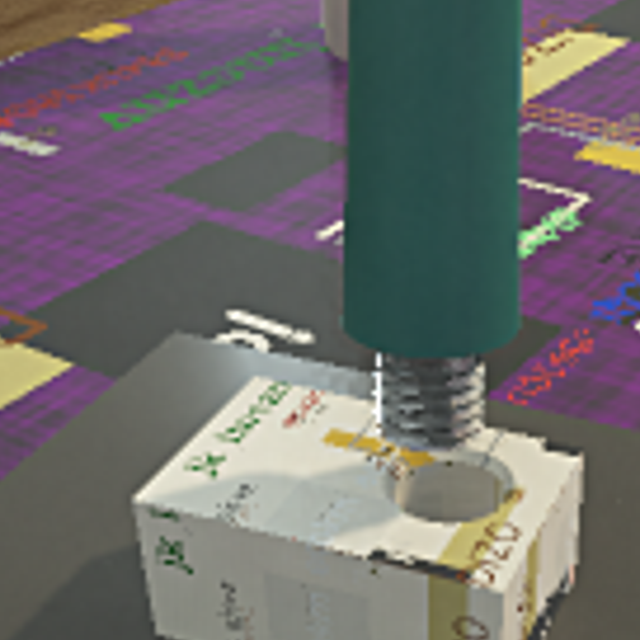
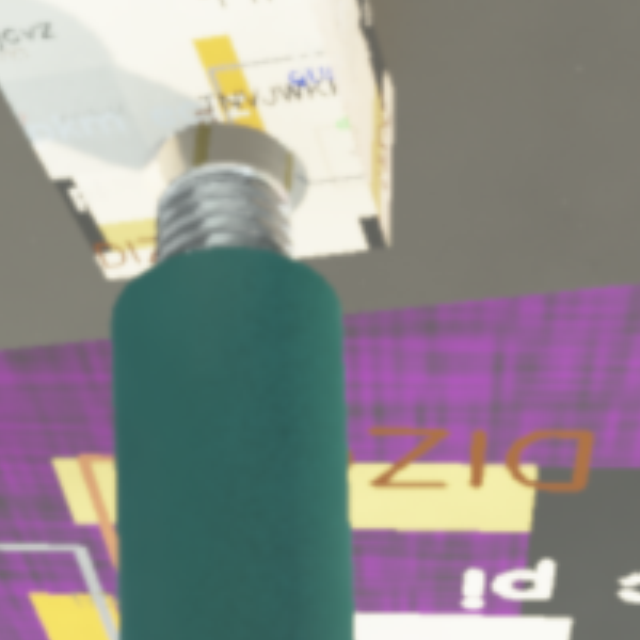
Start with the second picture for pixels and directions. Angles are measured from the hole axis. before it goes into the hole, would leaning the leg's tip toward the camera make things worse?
no

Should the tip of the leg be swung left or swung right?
It should be swung right.

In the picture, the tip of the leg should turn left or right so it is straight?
right

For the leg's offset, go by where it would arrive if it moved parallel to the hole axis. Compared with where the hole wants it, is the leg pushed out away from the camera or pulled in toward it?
Pulled in

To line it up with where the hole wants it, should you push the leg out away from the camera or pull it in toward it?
Push out

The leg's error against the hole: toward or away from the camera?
Toward
